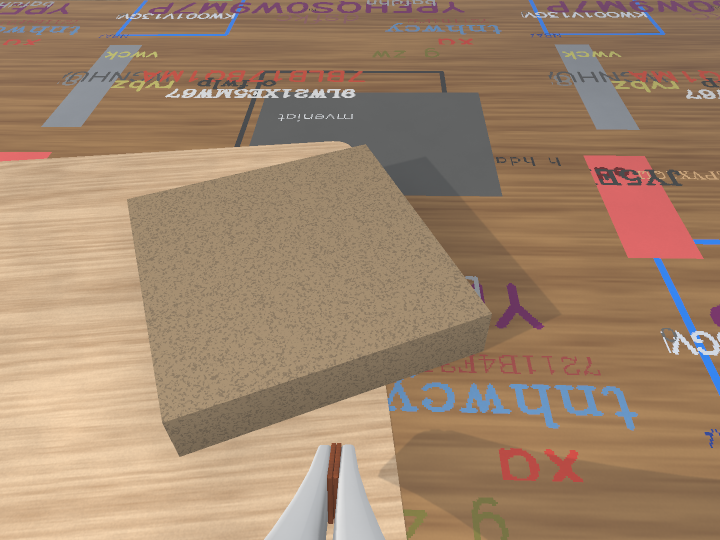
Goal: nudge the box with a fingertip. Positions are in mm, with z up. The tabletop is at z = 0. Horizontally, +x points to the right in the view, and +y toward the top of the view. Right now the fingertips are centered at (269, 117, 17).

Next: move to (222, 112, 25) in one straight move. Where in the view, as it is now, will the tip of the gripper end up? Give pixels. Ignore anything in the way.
(175, 470)

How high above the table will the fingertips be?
25 mm

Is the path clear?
Yes
